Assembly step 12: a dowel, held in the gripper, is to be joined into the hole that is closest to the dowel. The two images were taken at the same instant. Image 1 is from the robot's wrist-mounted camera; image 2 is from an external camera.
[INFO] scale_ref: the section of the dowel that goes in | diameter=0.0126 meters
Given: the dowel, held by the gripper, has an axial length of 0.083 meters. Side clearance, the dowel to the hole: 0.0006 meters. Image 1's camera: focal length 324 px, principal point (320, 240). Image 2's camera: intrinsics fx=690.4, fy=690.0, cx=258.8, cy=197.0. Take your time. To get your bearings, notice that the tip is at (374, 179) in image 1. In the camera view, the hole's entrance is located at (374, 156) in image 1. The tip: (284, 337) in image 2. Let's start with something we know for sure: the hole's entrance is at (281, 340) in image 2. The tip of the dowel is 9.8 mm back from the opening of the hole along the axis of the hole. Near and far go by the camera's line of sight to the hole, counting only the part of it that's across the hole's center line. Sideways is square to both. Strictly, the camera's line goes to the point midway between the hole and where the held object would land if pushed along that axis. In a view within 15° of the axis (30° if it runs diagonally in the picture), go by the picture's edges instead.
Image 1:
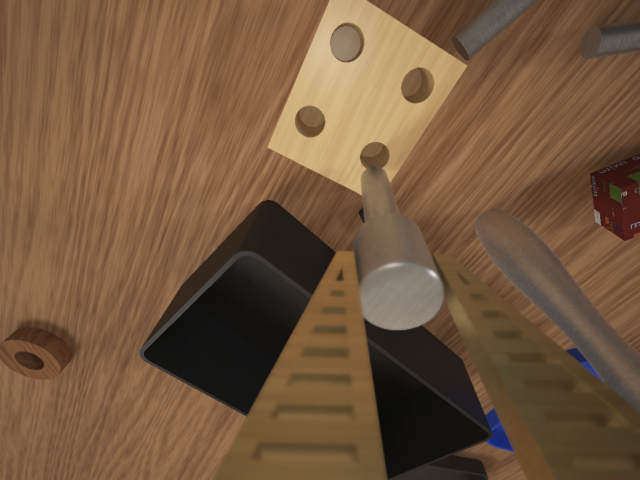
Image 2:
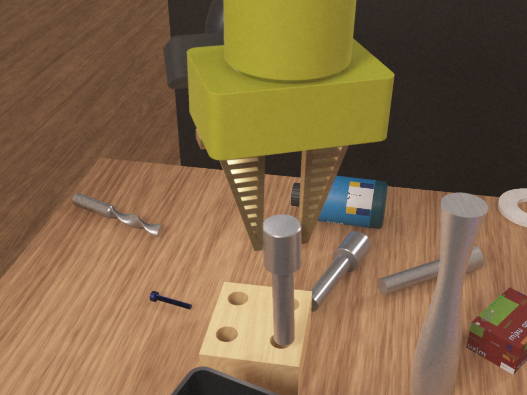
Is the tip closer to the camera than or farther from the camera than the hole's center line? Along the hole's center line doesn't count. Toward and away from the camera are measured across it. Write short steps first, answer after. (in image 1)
Image 1: tip at (374, 179), hole at (374, 156)
Image 2: tip at (284, 337), hole at (281, 340)
Let g be the gap along the axis, d the offset away from image 1's camera, and s the offset to the right in image 1
s ≈ -3.6 mm
In image 1 it looks 9.4 mm out along the axis: 0.3 g + 0.95 d + 0.04 s = 9.4
In image 2 it looks 1.7 mm out along the axis: 0.72 g - 0.52 d + 0.46 s = 1.7
Solving: g = 9.7 mm, d = 7.0 mm
Answer: farther
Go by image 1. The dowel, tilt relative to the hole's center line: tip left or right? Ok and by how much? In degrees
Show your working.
Tip at (374, 179)
50 mm back along its center line: (385, 232)
If it were straight, that would be at (390, 232)
The difference has a component of 4.7 px left
At about 3.11 px/mm, that's 4.7 / 3.11 = 1.5 mm
Its rear end leans asin(1.5 / 50) = 2° that way, so its tip points right
Answer: right, 2°
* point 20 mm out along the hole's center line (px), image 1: (379, 170)
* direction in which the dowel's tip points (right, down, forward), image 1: [0.07, -0.51, 0.86]
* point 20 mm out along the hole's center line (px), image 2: (281, 316)
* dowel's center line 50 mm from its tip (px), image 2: (282, 273)
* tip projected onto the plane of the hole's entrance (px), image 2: (284, 349)
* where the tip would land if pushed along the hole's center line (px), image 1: (372, 172)
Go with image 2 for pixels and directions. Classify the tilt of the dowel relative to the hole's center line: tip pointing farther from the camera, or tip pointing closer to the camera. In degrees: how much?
farther, 1°
